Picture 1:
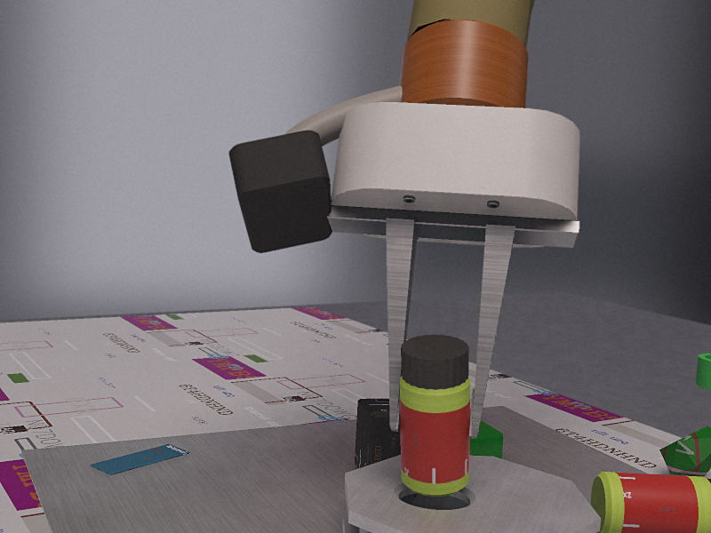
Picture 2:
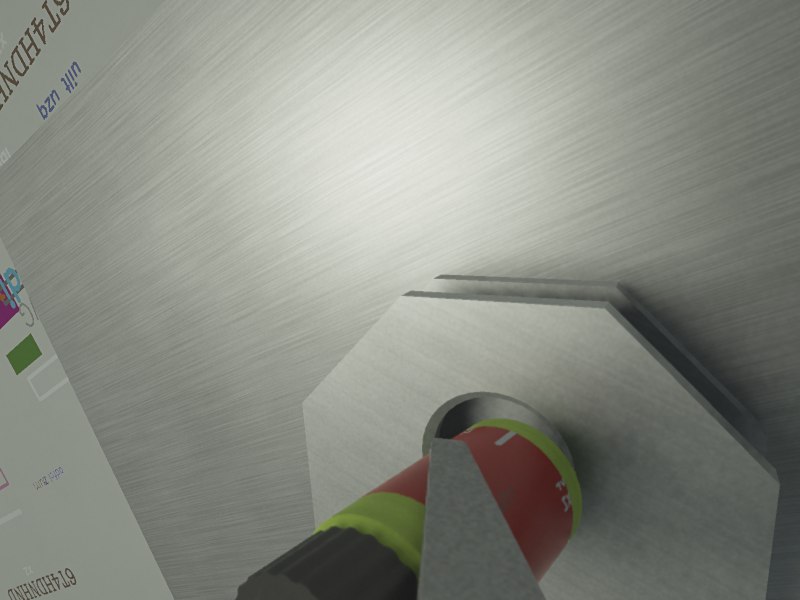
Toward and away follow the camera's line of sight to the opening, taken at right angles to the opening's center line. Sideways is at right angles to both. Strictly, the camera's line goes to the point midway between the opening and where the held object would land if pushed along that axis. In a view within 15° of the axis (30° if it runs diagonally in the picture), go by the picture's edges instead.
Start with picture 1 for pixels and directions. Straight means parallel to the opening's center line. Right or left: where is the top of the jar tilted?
left
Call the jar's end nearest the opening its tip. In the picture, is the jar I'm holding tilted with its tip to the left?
No
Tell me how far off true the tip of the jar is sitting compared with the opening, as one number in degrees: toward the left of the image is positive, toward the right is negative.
-3°
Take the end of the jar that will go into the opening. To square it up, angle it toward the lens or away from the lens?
Toward the lens
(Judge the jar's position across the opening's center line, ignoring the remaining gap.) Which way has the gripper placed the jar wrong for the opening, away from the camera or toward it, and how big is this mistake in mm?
Away from the camera, 5.7 mm.
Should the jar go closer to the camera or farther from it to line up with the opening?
Closer
